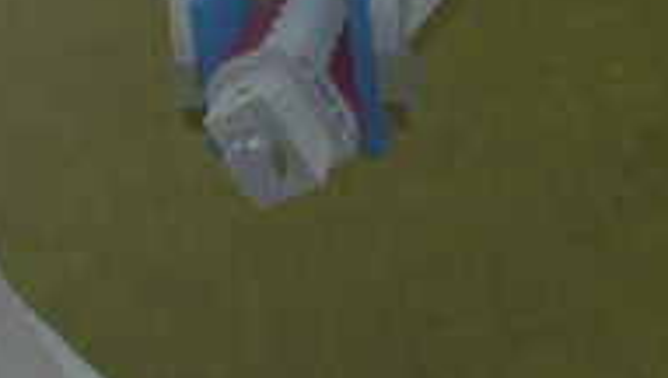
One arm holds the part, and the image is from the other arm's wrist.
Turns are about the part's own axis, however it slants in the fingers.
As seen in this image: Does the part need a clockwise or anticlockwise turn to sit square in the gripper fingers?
clockwise

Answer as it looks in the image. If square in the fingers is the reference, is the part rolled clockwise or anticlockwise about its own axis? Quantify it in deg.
anticlockwise, 25°

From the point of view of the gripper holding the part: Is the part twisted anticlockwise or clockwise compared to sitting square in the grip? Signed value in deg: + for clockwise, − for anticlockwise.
25

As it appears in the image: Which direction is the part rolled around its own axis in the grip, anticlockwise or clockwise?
anticlockwise

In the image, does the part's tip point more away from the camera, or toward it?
toward
